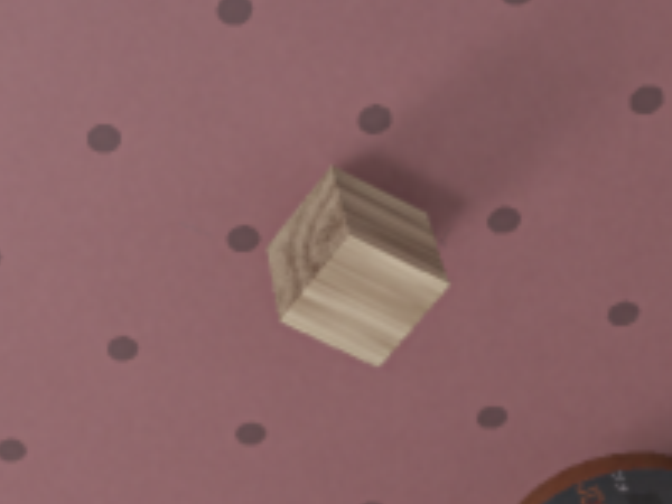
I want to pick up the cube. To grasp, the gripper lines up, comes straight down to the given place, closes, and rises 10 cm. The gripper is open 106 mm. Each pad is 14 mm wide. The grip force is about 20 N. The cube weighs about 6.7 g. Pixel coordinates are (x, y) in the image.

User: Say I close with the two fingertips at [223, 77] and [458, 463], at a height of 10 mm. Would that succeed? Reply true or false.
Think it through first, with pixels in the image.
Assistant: Way in: clear.
The fingers overlap it by 12 mm from their tips.
Width at the pads: 30 mm
Once gripped, the pads press on it head-on.
Weight: about 6.7 g
Center of mass: [354, 265], 3 mm horizontally from the middle of where it's gripped
The pads can hold that.
Answer: true
